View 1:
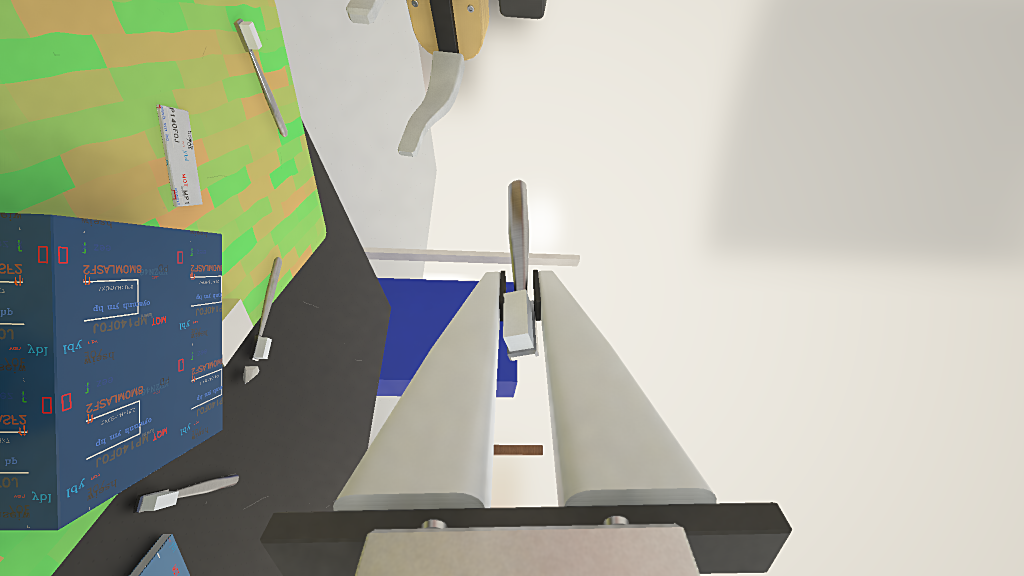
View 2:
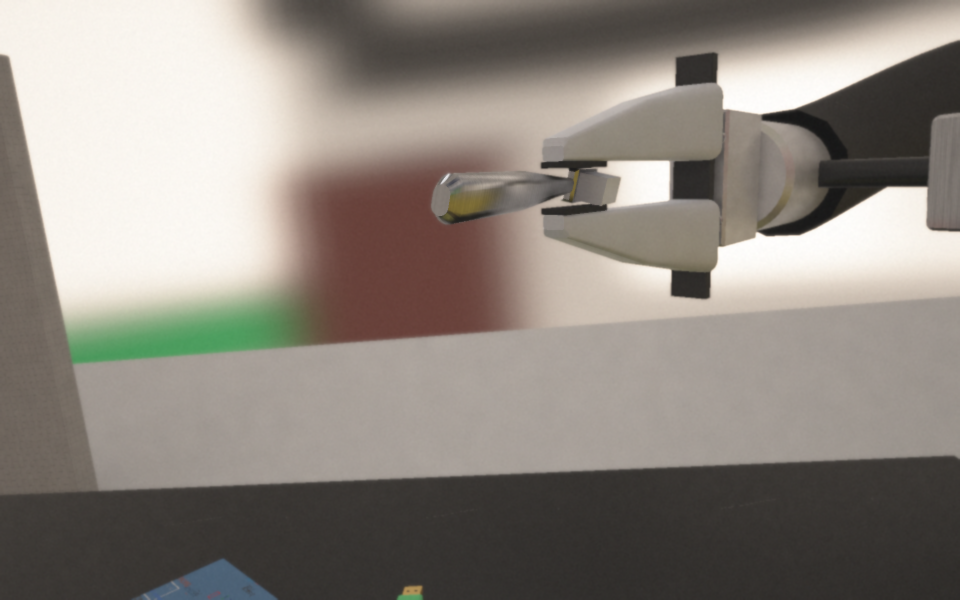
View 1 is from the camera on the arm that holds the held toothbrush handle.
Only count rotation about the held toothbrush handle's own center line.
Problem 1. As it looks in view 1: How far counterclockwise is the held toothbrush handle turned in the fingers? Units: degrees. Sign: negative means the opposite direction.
13.2

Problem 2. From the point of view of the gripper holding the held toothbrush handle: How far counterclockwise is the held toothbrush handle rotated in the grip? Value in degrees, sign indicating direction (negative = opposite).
13.2

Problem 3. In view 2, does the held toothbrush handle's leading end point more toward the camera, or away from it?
toward

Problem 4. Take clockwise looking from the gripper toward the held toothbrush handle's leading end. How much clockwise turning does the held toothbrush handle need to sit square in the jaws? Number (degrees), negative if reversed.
13.2

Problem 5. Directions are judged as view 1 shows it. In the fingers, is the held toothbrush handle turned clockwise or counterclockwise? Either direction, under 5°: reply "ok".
counterclockwise
